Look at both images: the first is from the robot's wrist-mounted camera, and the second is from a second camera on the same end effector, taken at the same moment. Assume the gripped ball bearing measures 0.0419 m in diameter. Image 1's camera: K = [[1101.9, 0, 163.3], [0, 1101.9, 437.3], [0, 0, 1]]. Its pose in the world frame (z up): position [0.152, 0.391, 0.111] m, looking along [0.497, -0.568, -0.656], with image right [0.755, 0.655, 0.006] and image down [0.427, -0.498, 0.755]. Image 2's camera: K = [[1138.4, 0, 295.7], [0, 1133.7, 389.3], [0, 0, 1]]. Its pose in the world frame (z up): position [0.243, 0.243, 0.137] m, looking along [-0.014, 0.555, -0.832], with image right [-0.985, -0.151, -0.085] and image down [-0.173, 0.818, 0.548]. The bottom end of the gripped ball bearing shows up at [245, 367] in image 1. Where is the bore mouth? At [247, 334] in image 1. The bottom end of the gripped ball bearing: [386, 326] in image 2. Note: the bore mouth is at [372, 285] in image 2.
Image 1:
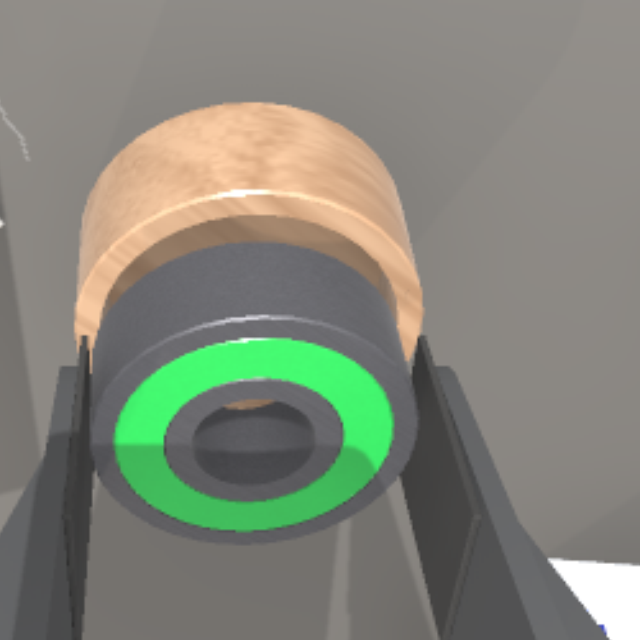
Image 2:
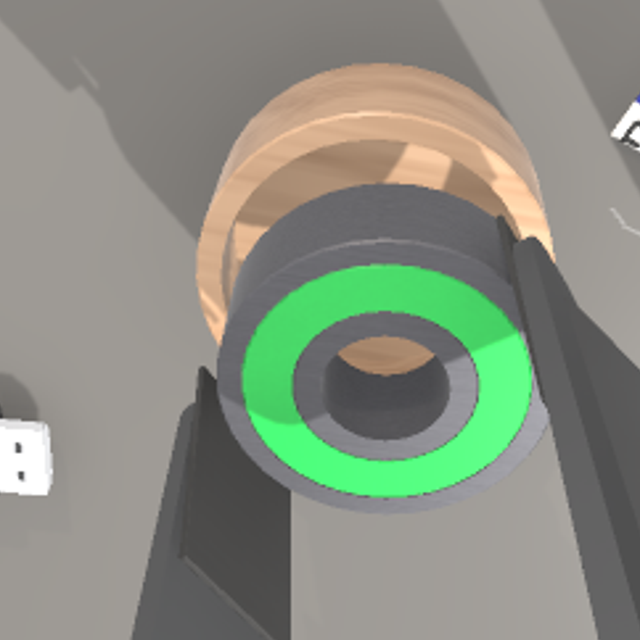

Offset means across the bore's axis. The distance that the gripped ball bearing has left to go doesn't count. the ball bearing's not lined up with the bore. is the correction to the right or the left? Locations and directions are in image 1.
to the right
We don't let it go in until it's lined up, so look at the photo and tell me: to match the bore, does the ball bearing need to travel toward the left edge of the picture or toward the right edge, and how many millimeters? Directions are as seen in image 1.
Toward the right edge, 0.8 mm
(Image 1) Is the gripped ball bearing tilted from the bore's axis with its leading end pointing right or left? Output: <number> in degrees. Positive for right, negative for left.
-1.4
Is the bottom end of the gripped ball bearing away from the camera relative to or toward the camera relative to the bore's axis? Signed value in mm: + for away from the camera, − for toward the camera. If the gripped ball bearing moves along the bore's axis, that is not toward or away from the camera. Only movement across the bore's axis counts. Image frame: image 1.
-2.4
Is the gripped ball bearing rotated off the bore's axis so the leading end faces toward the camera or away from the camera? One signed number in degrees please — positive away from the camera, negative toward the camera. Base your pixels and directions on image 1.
+2.7
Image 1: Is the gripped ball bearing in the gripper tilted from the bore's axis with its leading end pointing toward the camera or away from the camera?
Away
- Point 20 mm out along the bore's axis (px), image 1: [256, 440]
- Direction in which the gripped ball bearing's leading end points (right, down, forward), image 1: [-0.02, -0.72, 0.69]
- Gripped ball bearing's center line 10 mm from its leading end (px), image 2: [385, 369]
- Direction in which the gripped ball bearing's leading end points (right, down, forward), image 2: [0.07, -0.59, 0.80]
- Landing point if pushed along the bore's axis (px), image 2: [387, 294]
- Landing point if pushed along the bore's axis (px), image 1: [241, 323]
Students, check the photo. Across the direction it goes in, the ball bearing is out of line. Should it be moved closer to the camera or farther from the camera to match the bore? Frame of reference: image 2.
Closer
